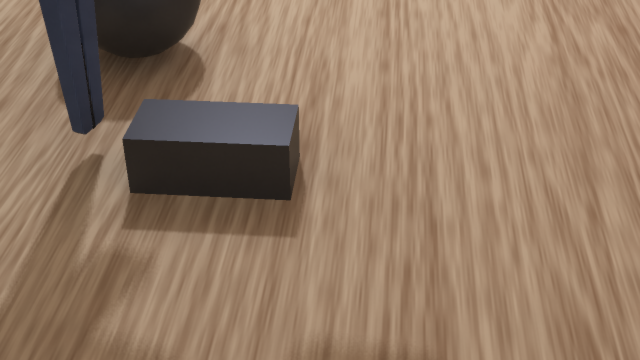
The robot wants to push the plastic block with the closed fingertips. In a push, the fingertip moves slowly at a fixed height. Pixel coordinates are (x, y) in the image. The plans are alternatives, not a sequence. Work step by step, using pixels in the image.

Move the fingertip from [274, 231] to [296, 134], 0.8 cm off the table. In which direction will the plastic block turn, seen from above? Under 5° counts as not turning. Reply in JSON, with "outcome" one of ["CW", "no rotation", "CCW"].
Center of mass: [215, 148]
Looking along the push, its line passes 2.5 cm right of the center of mass.
Pushing on the right turns it counterclockwise.
Answer: {"outcome": "CCW"}

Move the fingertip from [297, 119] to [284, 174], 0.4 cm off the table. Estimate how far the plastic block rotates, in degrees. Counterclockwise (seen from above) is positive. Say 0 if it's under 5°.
Center of mass: [215, 148]
Looking along the push, its line passes 2.4 cm left of the center of mass.
Pushing on the left turns it clockwise.
Answer: -38

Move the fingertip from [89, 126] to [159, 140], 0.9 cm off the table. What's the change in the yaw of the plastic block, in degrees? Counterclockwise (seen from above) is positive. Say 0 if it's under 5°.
Center of mass: [215, 148]
The line of the push goes through the center of mass.
That leaves almost no lever to turn it.
Answer: 0
